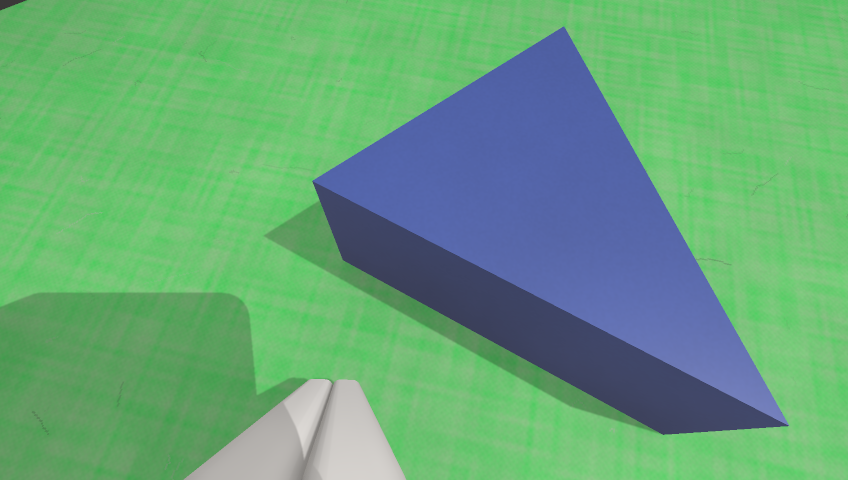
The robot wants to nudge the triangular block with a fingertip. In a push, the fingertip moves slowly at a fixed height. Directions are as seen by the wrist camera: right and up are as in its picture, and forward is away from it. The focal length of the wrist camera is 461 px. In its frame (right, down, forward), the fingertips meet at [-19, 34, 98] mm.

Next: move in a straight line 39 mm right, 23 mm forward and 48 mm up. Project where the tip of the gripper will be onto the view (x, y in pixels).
[499, 183]

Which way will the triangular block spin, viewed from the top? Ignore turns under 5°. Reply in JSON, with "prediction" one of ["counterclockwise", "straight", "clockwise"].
{"prediction": "clockwise"}
